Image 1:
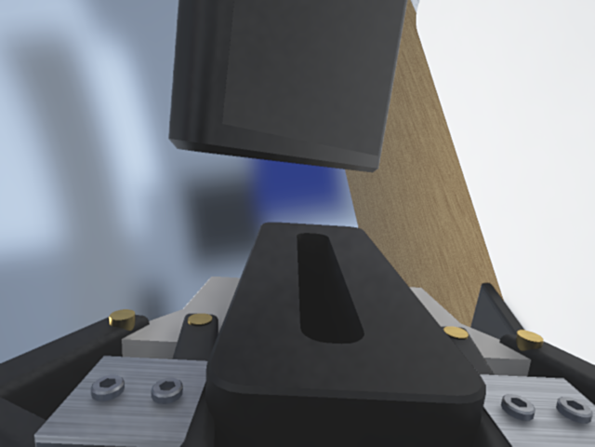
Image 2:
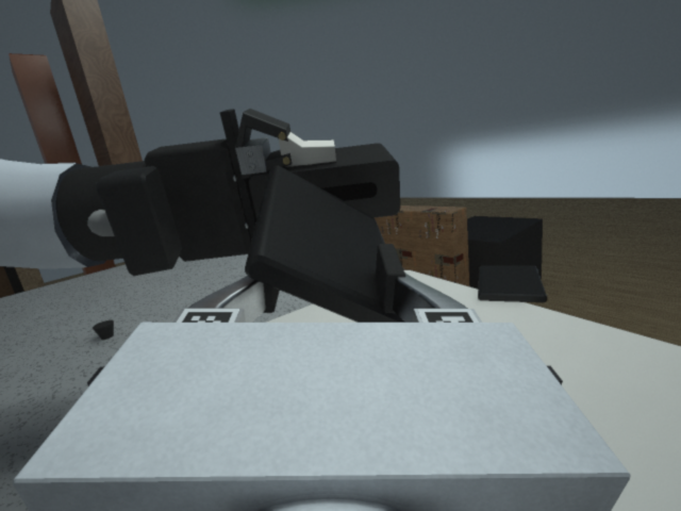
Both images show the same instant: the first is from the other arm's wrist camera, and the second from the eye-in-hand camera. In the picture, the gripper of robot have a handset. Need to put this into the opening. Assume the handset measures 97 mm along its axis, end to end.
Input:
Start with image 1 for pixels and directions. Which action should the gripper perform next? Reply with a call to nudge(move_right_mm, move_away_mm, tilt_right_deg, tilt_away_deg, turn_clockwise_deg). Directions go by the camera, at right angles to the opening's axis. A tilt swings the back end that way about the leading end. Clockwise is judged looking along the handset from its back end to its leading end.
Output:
nudge(5.9, -1.1, -4, -2, -38)

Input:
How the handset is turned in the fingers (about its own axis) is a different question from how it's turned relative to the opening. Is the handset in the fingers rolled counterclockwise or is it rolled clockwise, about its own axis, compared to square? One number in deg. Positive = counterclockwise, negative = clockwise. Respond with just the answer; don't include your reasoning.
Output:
-31

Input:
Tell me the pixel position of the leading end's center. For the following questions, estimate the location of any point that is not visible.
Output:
(302, 164)

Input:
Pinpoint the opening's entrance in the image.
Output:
(319, 267)

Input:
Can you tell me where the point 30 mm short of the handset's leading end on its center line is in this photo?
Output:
(320, 29)

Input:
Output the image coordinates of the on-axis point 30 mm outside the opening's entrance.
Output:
(328, 144)

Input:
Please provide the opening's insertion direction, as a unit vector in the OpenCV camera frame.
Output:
[-0.06, 0.98, 0.21]

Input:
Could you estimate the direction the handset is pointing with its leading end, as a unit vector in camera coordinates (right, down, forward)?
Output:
[-0.14, 0.98, 0.17]

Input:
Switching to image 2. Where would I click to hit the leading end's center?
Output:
(324, 199)

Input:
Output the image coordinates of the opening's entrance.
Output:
(323, 195)

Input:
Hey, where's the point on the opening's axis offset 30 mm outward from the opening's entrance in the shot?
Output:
(323, 211)

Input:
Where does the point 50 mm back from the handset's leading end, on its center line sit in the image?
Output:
(330, 240)

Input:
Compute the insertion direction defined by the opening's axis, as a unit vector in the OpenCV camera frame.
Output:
[-0.04, -0.45, 0.89]

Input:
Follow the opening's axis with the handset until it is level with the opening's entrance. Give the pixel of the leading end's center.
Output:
(324, 186)

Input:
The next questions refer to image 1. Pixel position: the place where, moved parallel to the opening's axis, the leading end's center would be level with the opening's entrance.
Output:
(295, 264)

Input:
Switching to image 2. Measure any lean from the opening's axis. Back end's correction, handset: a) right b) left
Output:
b
